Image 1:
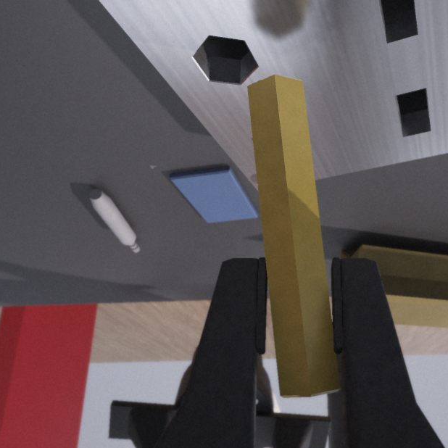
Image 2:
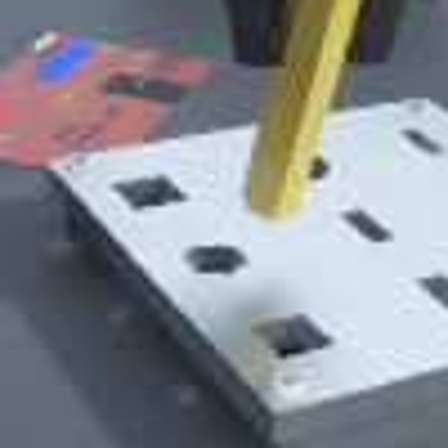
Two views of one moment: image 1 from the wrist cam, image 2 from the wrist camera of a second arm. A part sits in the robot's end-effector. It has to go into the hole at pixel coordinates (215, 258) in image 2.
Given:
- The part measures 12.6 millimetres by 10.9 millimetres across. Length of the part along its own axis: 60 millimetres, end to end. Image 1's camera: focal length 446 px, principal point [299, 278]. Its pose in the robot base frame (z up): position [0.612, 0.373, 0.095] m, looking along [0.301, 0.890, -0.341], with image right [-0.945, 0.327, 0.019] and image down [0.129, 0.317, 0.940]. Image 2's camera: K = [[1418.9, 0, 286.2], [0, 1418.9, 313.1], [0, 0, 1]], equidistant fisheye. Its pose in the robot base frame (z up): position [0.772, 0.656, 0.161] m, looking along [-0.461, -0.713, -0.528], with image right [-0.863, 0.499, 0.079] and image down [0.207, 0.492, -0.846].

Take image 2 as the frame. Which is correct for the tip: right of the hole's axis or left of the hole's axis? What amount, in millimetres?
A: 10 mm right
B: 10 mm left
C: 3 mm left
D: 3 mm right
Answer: A
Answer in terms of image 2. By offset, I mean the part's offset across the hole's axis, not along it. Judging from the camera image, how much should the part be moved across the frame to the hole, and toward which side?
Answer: 10 mm toward the left
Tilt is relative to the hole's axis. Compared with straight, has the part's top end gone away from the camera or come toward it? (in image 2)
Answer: Toward
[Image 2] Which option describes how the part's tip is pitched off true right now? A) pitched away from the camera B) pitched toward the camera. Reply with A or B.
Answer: A
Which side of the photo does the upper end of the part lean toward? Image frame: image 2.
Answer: The right.
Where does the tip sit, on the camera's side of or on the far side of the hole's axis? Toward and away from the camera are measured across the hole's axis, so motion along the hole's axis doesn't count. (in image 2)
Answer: Far side
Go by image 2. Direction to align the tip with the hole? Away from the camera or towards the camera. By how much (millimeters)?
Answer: Towards, 5 mm
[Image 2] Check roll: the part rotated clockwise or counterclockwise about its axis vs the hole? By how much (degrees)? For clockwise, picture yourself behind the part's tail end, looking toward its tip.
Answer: Clockwise, 19°
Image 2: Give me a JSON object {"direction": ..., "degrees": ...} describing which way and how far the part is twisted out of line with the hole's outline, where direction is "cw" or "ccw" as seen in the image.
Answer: {"direction": "cw", "degrees": 19}
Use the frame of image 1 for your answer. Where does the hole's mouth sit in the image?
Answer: [225, 61]
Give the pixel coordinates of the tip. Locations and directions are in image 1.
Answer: [275, 90]
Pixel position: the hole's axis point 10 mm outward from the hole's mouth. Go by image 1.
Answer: [223, 99]
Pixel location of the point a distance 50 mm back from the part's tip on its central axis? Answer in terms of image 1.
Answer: [303, 338]
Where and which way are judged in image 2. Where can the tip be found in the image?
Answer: [269, 203]
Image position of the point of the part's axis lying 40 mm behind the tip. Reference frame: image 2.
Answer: [313, 41]
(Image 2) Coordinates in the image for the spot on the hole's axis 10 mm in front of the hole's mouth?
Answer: [217, 214]
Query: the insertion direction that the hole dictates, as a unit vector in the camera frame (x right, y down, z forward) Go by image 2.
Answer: [-0.08, 0.85, 0.53]
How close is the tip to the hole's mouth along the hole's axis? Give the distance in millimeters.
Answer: 11 mm
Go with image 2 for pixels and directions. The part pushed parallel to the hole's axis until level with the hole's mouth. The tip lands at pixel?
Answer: [265, 249]
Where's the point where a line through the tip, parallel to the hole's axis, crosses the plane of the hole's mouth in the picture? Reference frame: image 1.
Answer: [275, 49]
